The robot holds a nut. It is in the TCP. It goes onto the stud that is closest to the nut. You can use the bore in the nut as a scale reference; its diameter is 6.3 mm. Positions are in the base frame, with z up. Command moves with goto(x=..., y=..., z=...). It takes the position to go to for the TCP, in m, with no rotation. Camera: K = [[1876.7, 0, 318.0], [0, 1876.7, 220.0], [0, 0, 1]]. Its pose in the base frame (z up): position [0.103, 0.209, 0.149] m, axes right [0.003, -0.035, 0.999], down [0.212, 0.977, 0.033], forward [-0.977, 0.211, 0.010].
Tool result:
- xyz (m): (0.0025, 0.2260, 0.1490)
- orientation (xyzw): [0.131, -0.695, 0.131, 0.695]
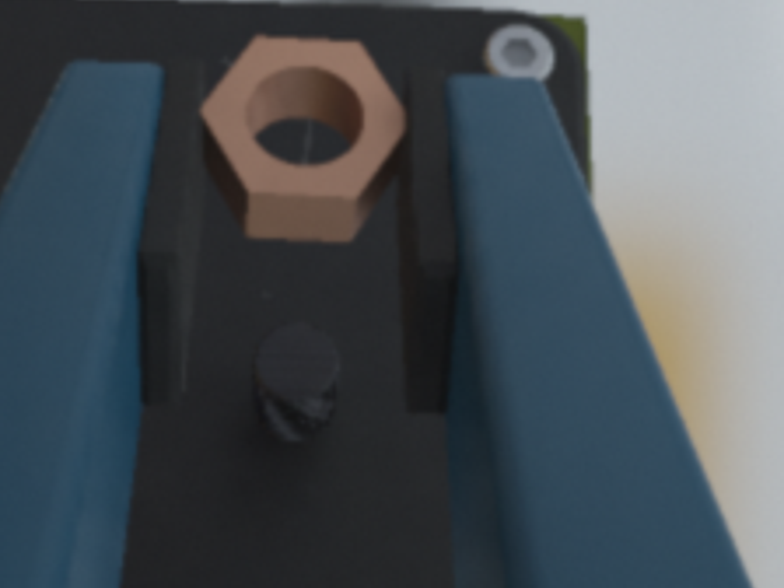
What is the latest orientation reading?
[0.131, -0.695, 0.131, 0.695]
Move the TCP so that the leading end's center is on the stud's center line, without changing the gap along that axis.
goto(x=0.0033, y=0.2270, z=0.1492)
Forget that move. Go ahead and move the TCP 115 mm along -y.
goto(x=0.0025, y=0.1110, z=0.1490)
